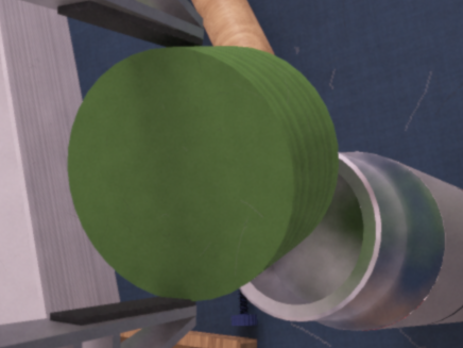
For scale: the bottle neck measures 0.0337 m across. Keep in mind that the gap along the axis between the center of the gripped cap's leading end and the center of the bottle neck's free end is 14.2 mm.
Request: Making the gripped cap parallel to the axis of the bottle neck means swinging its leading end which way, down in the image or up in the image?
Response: down
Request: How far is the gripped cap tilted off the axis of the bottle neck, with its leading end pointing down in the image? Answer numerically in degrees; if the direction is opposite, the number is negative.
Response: -15.4
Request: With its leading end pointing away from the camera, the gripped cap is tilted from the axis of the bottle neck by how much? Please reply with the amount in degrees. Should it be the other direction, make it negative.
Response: +11.9
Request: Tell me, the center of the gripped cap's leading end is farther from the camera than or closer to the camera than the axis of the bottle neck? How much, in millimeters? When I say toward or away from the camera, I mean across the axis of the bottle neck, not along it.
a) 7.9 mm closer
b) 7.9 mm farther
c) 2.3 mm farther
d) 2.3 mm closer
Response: b
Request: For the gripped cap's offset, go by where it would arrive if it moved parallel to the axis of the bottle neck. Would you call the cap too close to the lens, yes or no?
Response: No
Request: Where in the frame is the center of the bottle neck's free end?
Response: (295, 231)
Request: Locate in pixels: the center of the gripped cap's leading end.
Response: (233, 156)
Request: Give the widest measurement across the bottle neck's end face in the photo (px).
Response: 170 px
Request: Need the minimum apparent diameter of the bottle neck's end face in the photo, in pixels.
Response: 151 px
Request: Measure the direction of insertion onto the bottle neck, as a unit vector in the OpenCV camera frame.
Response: [0.56, 0.11, 0.82]
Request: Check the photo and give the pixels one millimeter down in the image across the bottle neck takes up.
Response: 5.3
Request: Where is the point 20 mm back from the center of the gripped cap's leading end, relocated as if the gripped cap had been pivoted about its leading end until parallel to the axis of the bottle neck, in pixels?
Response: (165, 136)
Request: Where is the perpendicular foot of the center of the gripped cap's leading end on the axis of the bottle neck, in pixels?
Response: (256, 225)
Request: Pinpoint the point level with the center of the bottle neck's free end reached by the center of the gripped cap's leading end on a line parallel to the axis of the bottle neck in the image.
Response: (272, 168)
